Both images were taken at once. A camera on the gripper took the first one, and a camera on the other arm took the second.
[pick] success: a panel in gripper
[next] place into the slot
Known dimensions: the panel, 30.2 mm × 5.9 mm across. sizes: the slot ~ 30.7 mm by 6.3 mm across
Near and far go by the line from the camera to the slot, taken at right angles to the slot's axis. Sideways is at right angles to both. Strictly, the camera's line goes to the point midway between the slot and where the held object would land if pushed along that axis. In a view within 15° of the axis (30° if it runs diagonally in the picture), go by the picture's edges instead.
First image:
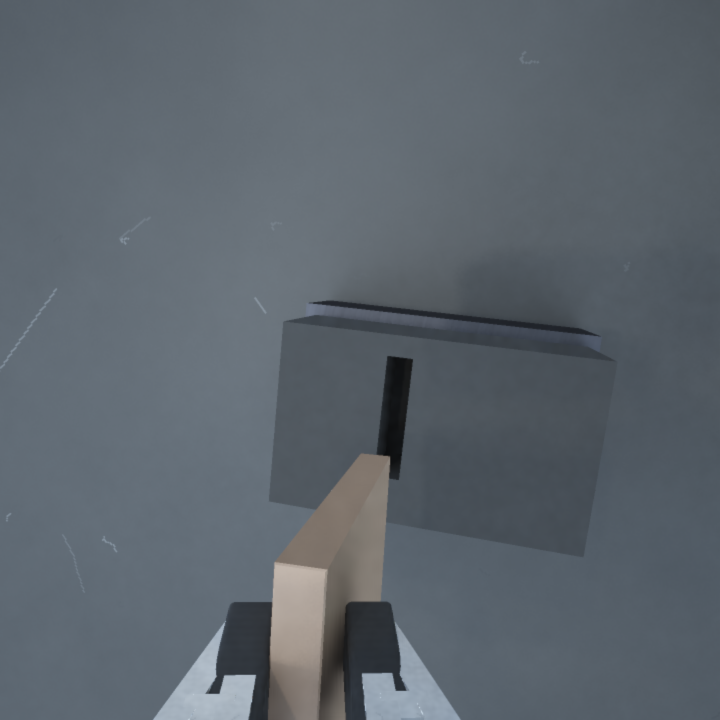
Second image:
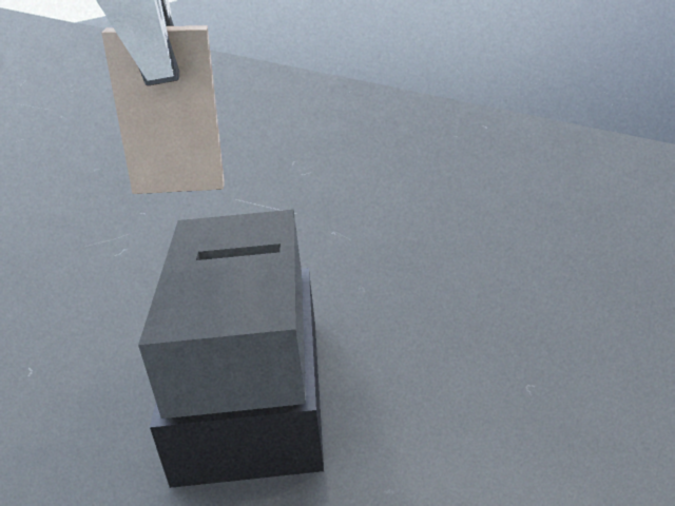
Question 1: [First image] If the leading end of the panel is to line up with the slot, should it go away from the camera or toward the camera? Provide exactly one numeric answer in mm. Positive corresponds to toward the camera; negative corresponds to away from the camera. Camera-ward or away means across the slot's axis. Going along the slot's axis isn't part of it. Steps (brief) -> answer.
The first image: tip at [370, 528], slot at [393, 418]
The second image: tip at [179, 188], slot at [238, 252]
Let g be the gap along the axis, d the offset away from the first image's camera, and s the offset to the right in the first image
s ≈ 5.4 mm
In the first image it looks 21.5 mm out along the axis: 0.27 g + 0.96 d - 0.07 s = 21.5
In the second image it looks 25.0 mm out along the axis: 0.86 g + 0.22 d - 0.45 s = 25.0
Solving: g = 28.1 mm, d = 14.9 mm
So: +14.9

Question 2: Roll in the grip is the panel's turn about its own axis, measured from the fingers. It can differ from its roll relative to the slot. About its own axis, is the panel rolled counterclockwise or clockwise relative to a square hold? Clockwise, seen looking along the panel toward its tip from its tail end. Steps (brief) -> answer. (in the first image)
Across its tip, its midline runs from [356, 526] to [385, 530]
Square in the fingers, that would run from [356, 527] to [385, 530]
So it's rolled about 2° clockwise
So: Clockwise

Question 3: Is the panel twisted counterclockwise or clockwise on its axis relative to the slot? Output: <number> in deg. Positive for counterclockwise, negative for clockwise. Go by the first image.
+3

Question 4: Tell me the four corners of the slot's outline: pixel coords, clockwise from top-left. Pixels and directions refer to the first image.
[387, 355], [413, 359], [398, 480], [374, 476]

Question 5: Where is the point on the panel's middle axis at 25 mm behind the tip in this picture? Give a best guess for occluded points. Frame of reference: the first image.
[345, 585]

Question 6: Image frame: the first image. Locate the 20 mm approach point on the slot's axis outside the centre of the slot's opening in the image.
[381, 441]

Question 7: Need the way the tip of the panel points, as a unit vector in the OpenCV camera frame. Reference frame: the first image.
[0.18, -0.06, 0.98]

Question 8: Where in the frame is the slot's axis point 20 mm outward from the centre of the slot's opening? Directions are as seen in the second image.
[229, 203]

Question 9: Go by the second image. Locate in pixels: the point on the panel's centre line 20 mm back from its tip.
[170, 132]

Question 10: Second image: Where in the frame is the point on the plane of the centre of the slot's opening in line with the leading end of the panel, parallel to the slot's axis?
[195, 257]

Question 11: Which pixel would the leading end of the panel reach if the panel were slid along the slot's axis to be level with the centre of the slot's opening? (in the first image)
[389, 480]
